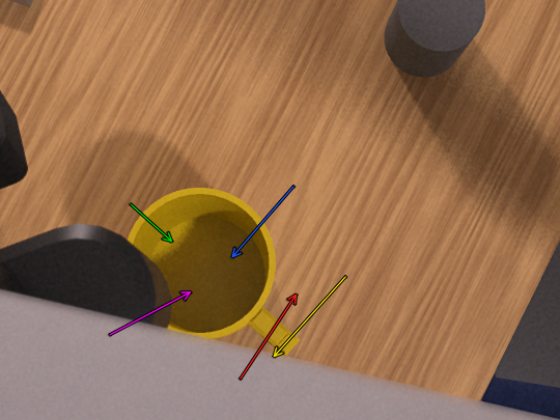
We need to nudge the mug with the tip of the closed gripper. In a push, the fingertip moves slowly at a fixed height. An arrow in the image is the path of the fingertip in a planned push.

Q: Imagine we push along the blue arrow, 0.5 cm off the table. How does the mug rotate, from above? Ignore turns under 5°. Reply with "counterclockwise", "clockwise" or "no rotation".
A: no rotation
